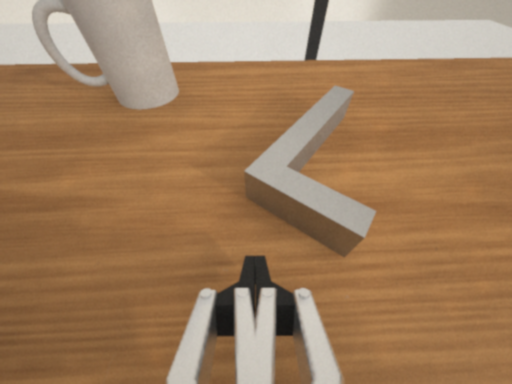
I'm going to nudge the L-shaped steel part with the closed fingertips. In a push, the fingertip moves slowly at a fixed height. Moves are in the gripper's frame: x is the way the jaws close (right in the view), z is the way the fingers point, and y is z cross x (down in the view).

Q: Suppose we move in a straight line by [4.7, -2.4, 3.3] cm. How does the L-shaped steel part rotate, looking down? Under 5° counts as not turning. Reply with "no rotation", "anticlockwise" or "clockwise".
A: anticlockwise

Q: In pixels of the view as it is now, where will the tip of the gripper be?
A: [321, 208]

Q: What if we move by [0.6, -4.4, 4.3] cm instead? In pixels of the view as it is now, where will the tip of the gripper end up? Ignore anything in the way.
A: [263, 178]

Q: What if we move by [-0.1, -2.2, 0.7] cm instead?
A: [253, 228]

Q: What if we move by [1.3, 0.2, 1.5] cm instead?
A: [275, 255]

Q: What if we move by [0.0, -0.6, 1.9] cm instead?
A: [255, 241]

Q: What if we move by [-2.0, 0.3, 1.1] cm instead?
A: [223, 261]
